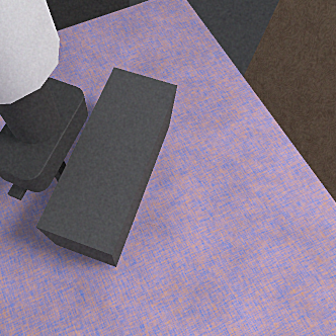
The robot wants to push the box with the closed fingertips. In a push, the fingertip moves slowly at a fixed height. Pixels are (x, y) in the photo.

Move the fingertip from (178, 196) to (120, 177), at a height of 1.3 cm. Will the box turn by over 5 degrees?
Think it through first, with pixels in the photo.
In the photo, it goes mostly left.
The center of mass is at (115, 167). Projected to the push's height, it's at (116, 177).
The push's line passes through the center of mass.
Pushing left, through the center of mass, slides it with almost no turn.
Answer: No
